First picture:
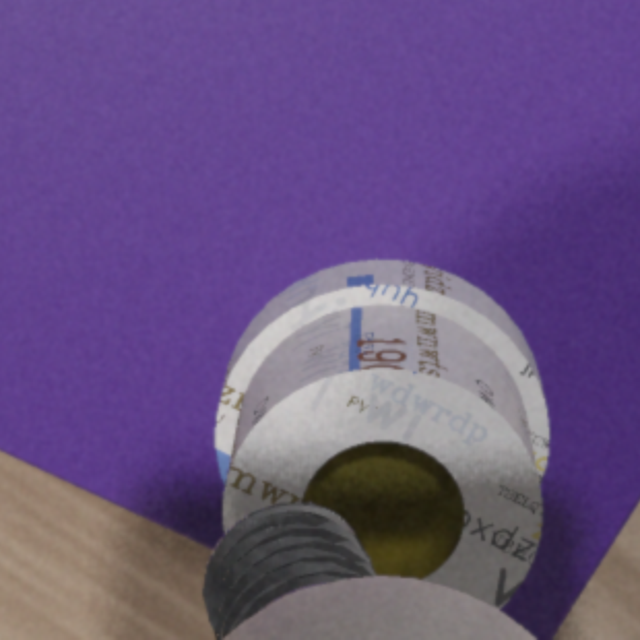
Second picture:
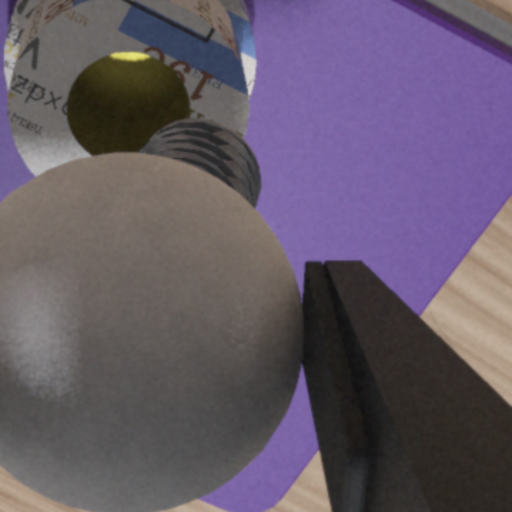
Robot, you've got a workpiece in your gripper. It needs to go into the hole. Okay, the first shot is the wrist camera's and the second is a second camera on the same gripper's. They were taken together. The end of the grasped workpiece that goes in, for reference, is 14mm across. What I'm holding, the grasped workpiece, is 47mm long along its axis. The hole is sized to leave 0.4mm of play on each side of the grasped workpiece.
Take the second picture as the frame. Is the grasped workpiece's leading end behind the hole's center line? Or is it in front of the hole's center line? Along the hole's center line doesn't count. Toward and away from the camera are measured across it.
behind
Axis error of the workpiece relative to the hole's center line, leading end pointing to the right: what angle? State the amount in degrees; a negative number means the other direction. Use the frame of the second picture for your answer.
14
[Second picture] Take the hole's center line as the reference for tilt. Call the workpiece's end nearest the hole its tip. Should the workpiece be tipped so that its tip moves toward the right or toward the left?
Its tip should move toward the left.
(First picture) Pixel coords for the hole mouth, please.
(382, 515)
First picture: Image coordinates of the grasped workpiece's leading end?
(284, 574)
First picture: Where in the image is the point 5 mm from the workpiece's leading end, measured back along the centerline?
(296, 605)
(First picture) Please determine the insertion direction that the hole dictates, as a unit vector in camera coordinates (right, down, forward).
[0.00, -0.28, 0.96]
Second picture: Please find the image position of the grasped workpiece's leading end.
(200, 172)
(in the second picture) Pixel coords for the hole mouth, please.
(128, 111)
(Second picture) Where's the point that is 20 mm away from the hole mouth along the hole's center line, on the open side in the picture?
(125, 186)
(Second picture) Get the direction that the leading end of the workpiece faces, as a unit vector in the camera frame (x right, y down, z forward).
[0.25, -0.45, 0.86]
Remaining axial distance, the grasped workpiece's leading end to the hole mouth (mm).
13 mm
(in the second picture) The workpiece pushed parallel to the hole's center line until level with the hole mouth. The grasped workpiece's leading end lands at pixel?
(196, 124)
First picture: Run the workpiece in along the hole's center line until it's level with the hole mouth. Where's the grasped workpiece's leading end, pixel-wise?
(291, 497)
